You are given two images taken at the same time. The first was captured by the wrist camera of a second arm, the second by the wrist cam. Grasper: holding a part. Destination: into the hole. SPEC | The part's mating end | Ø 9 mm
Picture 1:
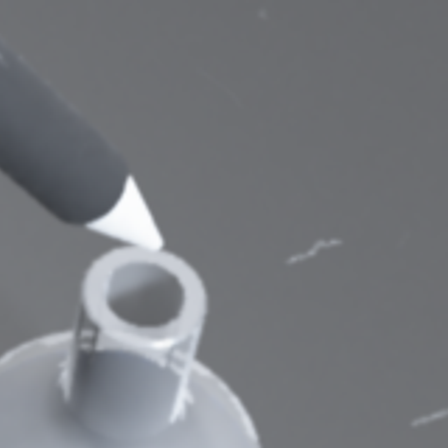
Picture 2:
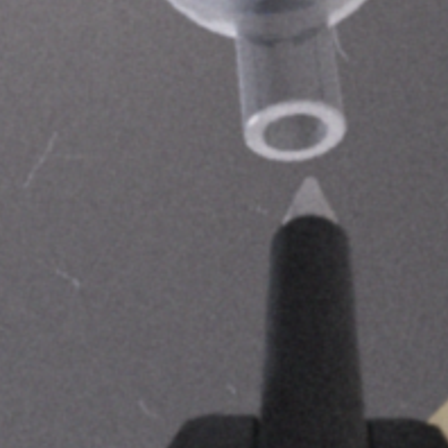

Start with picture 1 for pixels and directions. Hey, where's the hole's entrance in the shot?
(144, 294)
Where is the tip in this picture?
(153, 243)
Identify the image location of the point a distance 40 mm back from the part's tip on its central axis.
(12, 116)
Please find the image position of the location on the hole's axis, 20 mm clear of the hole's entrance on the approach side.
(167, 191)
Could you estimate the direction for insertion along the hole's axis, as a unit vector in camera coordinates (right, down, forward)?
[0.01, 0.63, 0.77]
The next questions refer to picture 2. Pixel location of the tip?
(310, 182)
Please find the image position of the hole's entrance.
(295, 133)
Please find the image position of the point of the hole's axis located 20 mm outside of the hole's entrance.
(310, 254)
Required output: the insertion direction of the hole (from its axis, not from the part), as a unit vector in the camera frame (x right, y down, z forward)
[-0.10, -0.76, 0.65]
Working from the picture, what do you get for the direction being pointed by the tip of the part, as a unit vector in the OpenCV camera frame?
[0.00, -0.28, 0.96]
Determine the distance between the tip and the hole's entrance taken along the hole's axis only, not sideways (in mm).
8.4 mm
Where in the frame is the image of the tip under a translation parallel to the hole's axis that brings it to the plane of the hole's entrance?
(303, 134)
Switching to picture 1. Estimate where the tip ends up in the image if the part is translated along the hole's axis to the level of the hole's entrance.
(144, 285)
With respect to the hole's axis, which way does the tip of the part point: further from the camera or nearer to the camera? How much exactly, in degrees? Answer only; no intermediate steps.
Further, 23°
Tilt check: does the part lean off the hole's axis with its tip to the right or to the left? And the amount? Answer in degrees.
Right, 25°
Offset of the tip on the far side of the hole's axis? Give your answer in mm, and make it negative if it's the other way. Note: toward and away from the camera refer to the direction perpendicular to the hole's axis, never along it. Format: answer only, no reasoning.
+1.3
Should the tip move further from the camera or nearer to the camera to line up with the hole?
Nearer
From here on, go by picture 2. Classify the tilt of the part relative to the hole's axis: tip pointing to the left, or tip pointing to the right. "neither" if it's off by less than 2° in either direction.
Right
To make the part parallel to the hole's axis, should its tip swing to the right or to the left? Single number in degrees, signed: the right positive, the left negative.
-3
